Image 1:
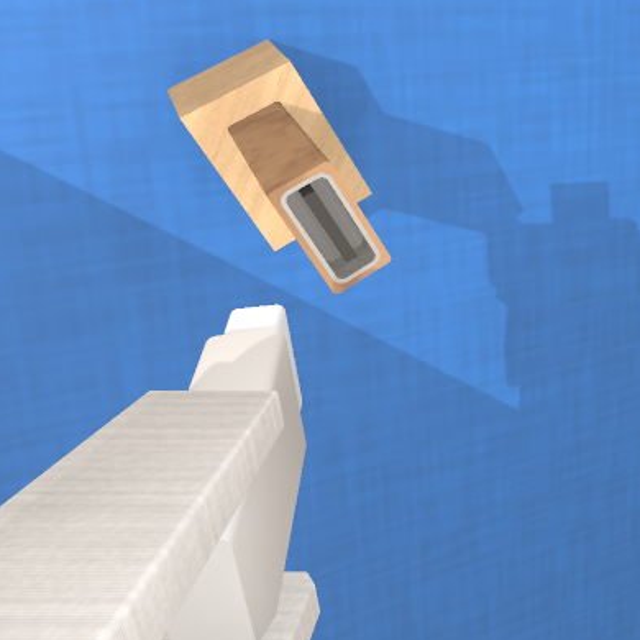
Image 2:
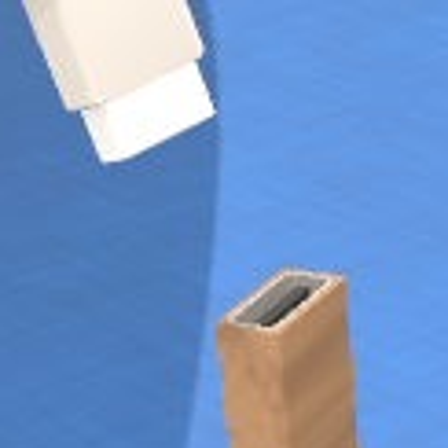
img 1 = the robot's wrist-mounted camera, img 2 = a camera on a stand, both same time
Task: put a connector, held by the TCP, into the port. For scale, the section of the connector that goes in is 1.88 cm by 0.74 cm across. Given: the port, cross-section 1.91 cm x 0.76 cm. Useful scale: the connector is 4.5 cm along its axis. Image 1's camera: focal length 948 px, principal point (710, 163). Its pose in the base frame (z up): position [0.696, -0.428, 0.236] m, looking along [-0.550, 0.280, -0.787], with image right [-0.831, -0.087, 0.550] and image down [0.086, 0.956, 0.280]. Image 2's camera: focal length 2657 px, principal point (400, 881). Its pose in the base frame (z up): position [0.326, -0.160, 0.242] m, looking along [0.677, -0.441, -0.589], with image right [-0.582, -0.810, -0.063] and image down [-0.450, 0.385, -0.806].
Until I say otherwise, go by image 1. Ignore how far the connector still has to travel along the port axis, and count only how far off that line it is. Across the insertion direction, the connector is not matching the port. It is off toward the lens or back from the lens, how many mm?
Back from the lens, 3.4 mm.

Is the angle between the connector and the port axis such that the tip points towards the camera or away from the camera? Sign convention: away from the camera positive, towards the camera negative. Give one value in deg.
0

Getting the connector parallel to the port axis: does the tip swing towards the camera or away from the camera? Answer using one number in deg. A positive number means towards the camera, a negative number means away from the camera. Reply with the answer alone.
0

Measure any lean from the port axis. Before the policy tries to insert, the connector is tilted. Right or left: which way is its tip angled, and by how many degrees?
Right, 19 degrees

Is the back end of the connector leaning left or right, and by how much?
Left, 19°

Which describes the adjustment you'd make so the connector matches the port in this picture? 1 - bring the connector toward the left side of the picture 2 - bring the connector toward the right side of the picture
2

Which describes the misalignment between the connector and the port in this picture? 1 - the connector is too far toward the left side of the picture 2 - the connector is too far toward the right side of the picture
1

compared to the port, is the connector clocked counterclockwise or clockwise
clockwise

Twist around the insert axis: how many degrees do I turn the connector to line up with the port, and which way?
21°, counterclockwise
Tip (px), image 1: (267, 358)
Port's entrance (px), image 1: (332, 229)
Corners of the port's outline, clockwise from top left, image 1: (282, 198), (324, 174), (378, 258), (339, 281)
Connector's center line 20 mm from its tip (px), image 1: (244, 448)
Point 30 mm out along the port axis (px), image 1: (378, 295)
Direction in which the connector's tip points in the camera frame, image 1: [-0.25, -0.42, 0.87]
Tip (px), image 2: (159, 138)
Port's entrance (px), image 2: (280, 300)
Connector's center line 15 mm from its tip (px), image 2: (121, 43)
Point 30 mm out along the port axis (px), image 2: (262, 114)
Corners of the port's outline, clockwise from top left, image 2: (229, 321), (288, 273), (330, 279), (272, 328)
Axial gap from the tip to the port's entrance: 24.8 mm
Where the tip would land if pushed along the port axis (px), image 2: (177, 289)
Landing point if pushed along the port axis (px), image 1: (241, 294)
